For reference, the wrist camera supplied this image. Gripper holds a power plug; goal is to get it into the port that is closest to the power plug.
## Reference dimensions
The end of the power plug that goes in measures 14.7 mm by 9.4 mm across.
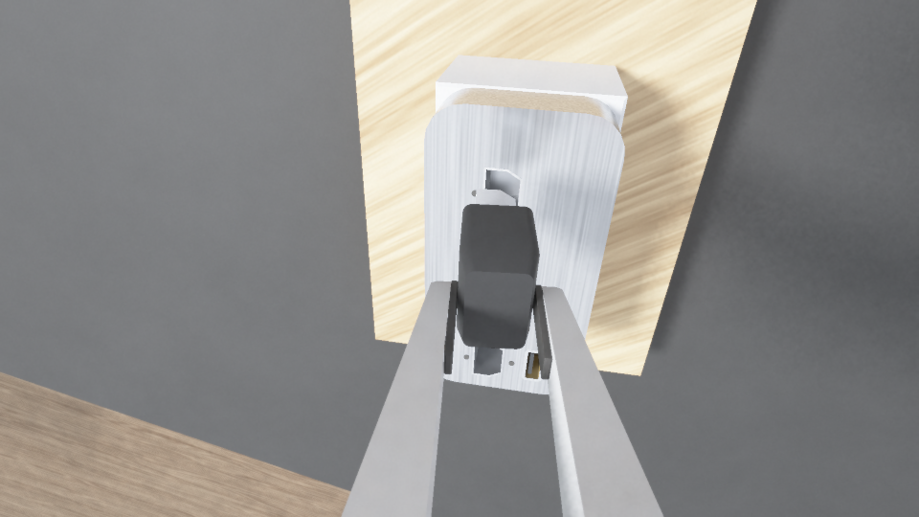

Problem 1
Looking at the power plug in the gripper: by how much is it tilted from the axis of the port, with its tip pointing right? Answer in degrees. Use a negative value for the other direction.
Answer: -7
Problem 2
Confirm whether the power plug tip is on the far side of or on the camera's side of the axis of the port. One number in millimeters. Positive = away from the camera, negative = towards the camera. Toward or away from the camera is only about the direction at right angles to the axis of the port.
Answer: -6.0
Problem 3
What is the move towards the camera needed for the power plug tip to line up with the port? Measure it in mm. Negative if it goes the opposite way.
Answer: -6.0
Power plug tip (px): (494, 216)
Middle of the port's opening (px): (501, 195)
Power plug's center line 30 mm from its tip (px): (496, 290)
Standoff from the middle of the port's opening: 24.8 mm
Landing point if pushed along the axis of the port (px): (503, 176)
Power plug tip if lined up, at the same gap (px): (492, 238)
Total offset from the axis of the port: 6.0 mm
